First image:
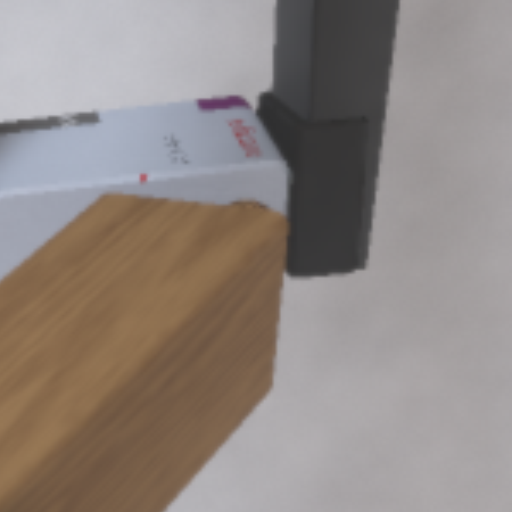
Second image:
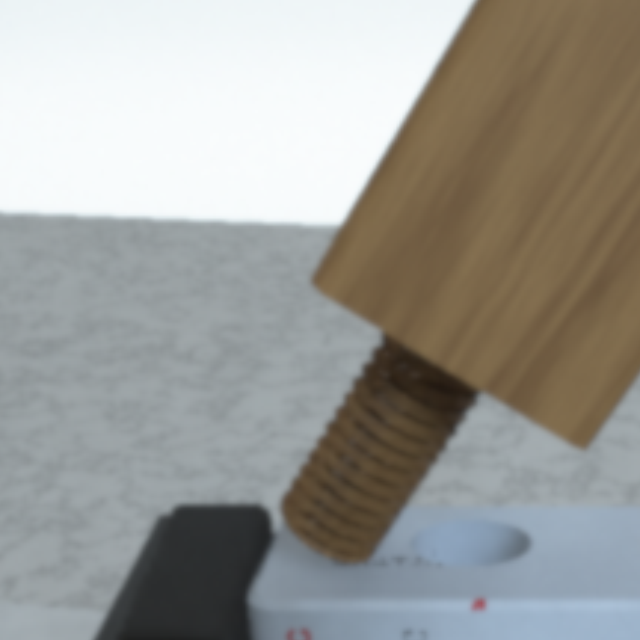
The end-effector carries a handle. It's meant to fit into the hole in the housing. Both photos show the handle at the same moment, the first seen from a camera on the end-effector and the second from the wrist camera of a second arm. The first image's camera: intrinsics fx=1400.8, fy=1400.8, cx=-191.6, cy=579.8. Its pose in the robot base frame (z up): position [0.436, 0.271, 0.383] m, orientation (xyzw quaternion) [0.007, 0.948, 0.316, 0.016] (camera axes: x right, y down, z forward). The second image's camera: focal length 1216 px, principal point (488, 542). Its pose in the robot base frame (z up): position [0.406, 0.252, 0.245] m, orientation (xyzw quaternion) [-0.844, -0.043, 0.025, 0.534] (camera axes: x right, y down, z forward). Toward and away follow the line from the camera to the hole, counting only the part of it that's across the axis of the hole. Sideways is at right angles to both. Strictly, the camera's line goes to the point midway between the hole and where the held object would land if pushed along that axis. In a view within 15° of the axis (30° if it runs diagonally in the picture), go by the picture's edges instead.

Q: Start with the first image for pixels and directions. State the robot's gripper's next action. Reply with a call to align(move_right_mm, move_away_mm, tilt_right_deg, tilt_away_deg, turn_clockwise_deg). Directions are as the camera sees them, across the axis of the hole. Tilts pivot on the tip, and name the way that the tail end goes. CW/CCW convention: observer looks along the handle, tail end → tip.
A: align(-13.9, -0.4, 27, 20, 0)
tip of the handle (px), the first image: (248, 233)
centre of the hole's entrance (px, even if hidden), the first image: (147, 264)
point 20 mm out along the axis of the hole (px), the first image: (173, 335)
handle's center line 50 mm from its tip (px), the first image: (94, 382)
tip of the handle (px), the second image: (326, 529)
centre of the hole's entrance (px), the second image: (471, 542)
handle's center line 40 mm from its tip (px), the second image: (577, 140)
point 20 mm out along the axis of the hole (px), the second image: (469, 333)
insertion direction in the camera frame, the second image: [0.00, 0.92, 0.39]
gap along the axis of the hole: 3.3 mm
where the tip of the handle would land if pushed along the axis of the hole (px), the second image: (328, 563)
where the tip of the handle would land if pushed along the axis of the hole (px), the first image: (242, 222)
